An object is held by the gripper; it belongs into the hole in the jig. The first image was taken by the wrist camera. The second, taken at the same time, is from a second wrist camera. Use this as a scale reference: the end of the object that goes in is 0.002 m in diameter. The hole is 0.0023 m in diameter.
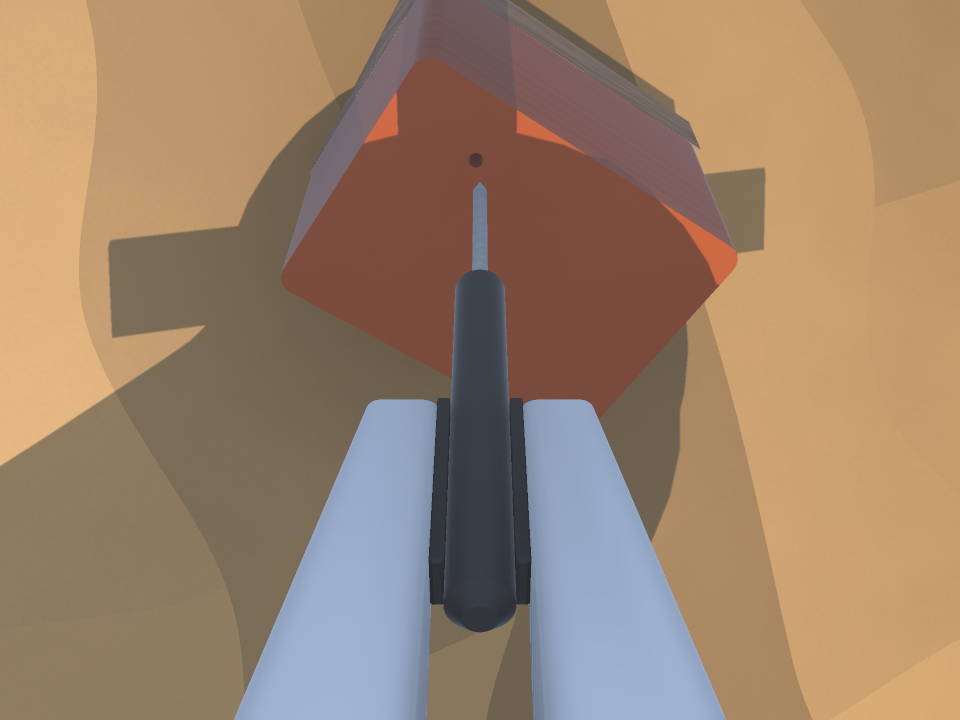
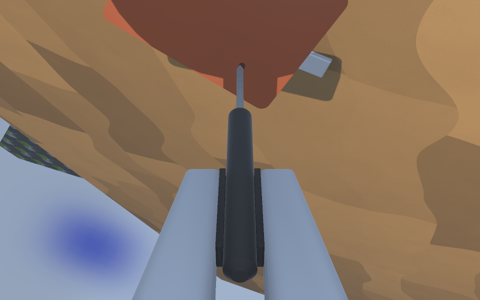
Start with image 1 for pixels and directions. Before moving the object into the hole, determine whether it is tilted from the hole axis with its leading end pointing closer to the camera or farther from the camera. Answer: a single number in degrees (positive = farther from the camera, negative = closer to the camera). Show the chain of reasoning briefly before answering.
If it were straight, the object would be seen about 25° from end-on
It's seen about 25° from end-on
Its tail end leans 25 - 25 = 0°
So: 0
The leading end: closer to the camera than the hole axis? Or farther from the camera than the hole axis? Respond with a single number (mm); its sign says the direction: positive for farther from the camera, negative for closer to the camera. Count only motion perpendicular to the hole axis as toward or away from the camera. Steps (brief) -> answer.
Image 1: leading end at [479, 183], hole at [475, 160]
Image 2: leading end at [240, 65], hole at [241, 66]
Let g be the gap along the axis, d the offset away from image 1's camera, and s the offset to the right in image 1
s ≈ 0.6 mm
In image 1 it looks 3.3 mm out along the axis: 0.4 g + 0.92 d = 3.3
In image 2 it looks -0.2 mm out along the axis: 0.43 g - 0.9 d - 0.01 s = -0.2
Solving: g = 3.7 mm, d = 2.0 mm
So: 2.0
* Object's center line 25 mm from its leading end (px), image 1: [479, 266]
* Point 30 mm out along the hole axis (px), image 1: [475, 257]
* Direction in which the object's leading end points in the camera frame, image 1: [0.00, -0.56, 0.83]
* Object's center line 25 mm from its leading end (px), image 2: [240, 105]
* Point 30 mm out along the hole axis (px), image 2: [242, 114]
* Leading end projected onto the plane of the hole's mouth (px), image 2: [240, 60]
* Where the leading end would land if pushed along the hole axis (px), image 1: [479, 172]
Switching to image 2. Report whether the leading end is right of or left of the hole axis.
Left
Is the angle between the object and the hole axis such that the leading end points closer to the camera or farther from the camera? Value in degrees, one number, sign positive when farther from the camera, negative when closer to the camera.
0
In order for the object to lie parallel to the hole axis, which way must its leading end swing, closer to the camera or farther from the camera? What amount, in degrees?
0°
